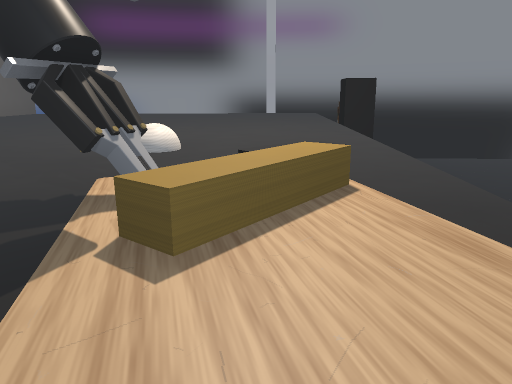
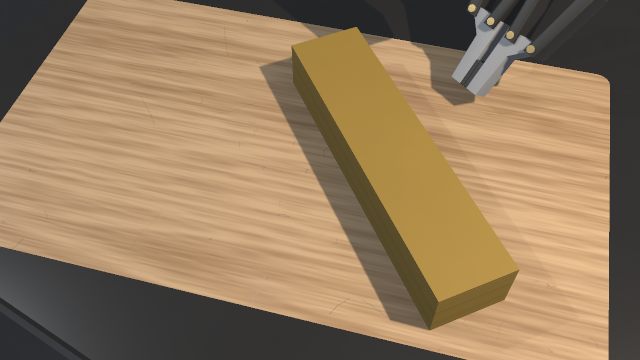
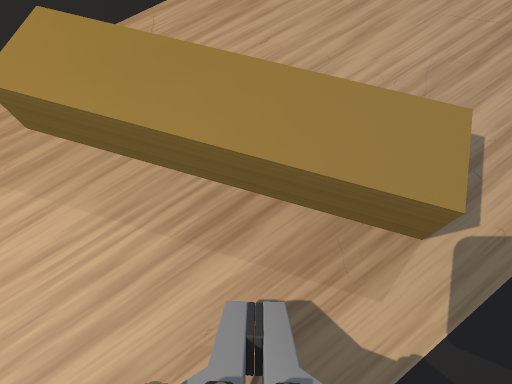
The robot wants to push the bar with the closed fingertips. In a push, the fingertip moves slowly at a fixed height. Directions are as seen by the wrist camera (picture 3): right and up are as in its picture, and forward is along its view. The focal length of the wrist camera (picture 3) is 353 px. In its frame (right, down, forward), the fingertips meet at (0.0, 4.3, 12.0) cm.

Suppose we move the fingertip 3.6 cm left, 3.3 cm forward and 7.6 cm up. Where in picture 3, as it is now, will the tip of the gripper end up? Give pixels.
(171, 116)

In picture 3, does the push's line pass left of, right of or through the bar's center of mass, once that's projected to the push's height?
Left of it

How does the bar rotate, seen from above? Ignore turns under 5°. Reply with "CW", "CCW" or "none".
CW

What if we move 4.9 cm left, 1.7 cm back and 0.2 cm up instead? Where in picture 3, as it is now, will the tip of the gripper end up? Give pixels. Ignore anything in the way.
(84, 332)

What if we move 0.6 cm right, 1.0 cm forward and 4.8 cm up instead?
(272, 179)

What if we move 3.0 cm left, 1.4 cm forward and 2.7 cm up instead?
(176, 235)
